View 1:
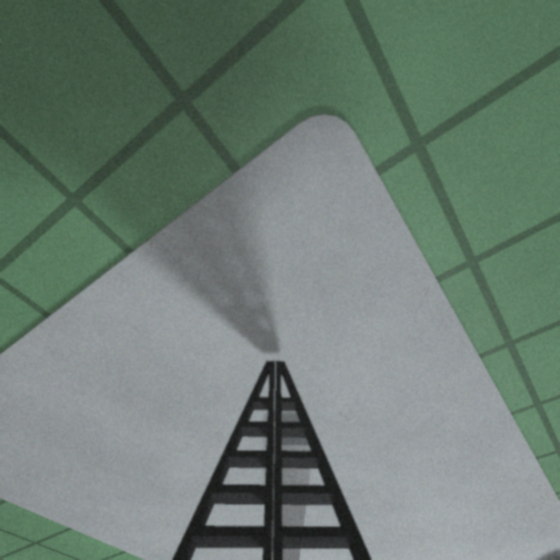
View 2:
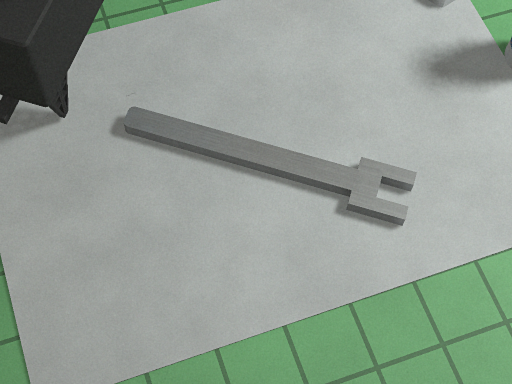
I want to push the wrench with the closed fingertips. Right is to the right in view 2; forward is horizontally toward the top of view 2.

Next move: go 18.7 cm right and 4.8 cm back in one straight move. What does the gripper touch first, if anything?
The wrench
